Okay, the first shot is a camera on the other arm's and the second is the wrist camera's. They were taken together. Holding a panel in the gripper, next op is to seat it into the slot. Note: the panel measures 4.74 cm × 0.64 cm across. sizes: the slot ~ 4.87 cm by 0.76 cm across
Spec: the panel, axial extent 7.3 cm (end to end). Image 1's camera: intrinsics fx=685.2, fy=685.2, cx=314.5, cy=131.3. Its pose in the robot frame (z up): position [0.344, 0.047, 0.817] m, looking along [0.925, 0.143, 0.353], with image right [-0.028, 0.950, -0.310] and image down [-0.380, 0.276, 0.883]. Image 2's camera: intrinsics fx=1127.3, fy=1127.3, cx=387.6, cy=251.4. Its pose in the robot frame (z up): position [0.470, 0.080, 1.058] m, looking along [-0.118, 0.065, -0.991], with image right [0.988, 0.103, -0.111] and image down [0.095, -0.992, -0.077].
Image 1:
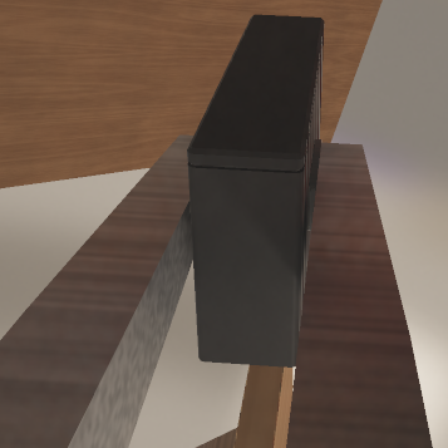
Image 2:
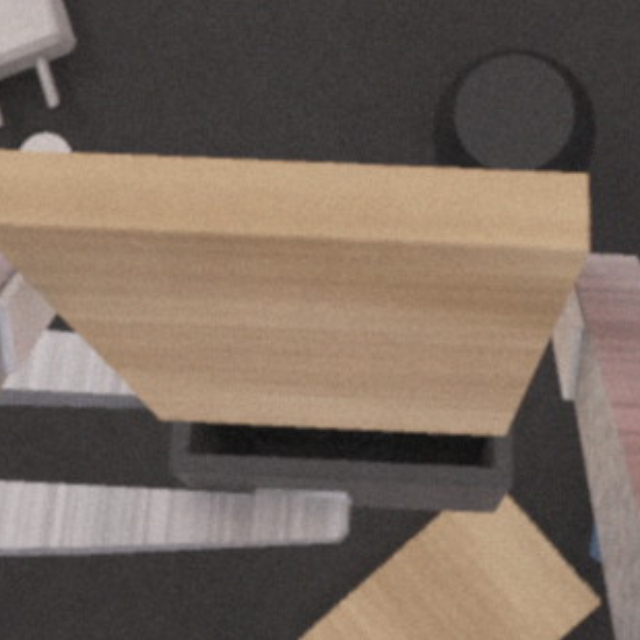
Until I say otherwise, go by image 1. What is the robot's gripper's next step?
It's lined up and straight, so guide it straight in.
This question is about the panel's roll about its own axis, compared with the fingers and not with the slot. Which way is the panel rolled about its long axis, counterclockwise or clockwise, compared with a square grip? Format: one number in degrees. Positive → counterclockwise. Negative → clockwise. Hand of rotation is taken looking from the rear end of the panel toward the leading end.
0
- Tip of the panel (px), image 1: (267, 357)
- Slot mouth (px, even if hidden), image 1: (270, 247)
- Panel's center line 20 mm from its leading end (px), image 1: (267, 432)
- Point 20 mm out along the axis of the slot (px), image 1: (270, 336)
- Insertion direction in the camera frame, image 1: [0.03, -0.90, -0.44]
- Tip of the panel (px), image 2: (333, 404)
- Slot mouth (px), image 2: (342, 436)
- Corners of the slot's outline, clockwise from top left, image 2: (193, 405), (495, 419), (494, 467), (187, 453)
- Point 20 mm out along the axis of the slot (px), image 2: (335, 409)
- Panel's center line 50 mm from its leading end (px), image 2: (305, 292)
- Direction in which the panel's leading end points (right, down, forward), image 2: [0.01, 0.35, 0.94]
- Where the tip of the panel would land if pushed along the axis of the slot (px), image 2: (342, 438)
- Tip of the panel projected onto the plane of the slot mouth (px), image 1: (268, 247)
